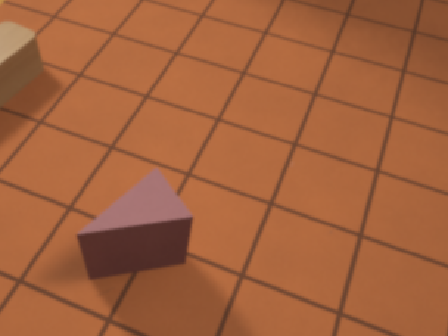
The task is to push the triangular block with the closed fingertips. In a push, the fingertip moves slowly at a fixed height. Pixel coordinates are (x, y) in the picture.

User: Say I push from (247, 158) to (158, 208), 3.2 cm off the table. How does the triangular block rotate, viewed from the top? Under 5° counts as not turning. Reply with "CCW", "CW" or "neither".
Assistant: neither
